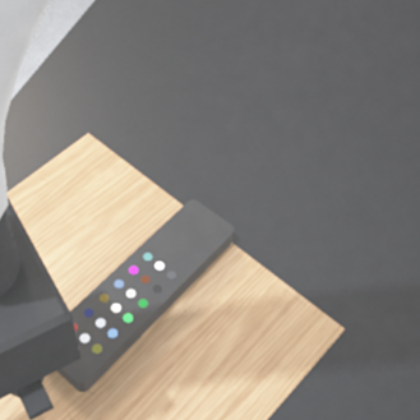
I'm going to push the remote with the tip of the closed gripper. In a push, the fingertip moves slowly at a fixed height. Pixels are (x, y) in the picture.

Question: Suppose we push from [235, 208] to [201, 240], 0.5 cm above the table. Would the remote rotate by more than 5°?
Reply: No.
